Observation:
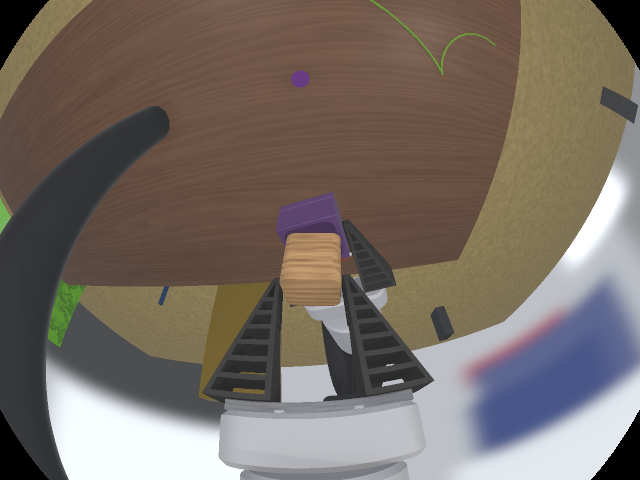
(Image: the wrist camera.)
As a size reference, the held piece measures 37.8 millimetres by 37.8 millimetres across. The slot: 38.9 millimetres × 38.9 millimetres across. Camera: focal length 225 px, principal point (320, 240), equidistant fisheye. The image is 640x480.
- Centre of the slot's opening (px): (314, 244)
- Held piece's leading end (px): (314, 249)
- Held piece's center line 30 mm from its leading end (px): (312, 284)
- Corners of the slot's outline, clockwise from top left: (281, 233), (332, 219), (345, 255), (300, 265)
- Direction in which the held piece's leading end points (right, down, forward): [0.04, -0.75, 0.66]
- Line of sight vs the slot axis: 45°
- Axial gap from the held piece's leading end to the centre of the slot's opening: 5.8 mm
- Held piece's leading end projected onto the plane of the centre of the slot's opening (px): (314, 244)
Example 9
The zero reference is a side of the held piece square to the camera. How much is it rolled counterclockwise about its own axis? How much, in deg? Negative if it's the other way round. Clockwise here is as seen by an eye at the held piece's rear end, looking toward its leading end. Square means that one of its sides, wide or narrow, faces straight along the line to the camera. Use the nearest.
7
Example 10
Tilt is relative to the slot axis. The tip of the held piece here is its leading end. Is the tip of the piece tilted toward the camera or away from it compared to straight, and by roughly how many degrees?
Toward the camera, 5°
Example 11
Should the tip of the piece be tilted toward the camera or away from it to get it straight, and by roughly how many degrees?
Away from the camera, 5°
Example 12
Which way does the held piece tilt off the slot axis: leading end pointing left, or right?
Right
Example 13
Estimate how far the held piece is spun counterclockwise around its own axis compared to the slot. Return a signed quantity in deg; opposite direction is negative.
-15
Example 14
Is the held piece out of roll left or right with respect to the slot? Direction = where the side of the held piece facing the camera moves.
Right
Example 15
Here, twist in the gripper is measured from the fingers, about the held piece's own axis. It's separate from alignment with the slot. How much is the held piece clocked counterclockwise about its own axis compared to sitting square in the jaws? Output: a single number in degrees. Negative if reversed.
3
